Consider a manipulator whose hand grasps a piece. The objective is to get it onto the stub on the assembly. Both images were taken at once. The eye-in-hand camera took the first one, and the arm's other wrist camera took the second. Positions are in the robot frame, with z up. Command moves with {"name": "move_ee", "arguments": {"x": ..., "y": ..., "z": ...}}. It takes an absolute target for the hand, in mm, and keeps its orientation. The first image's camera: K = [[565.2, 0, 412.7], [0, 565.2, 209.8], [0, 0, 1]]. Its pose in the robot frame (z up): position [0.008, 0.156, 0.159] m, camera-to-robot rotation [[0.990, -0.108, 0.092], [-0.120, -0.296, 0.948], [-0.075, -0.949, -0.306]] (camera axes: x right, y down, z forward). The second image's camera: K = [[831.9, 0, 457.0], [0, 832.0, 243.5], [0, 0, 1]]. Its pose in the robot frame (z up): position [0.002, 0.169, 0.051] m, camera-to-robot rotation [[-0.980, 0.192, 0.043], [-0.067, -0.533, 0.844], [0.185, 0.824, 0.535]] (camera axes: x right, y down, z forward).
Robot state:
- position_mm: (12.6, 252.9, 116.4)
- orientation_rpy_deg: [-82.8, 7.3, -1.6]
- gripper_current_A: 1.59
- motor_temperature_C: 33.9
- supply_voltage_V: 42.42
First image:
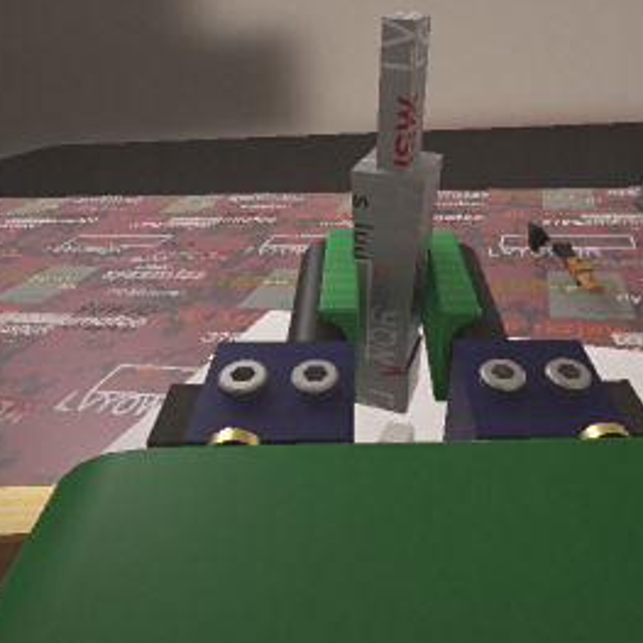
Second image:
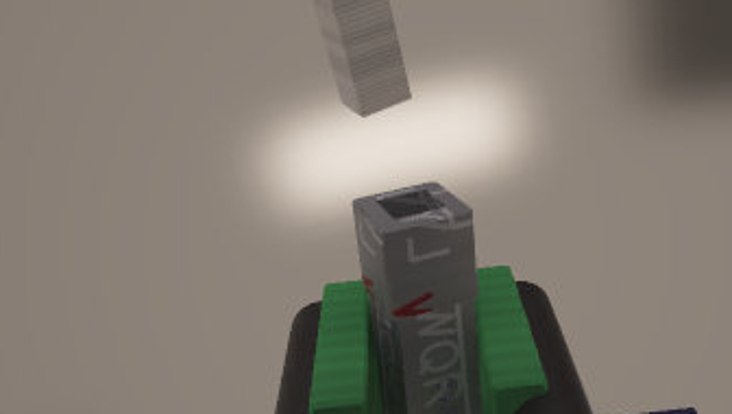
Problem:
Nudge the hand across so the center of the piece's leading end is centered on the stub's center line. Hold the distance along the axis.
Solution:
{"name": "move_ee", "arguments": {"x": 13.6, "y": 255.0, "z": 116.4}}
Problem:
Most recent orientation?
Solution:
[-82.8, 7.3, -1.6]
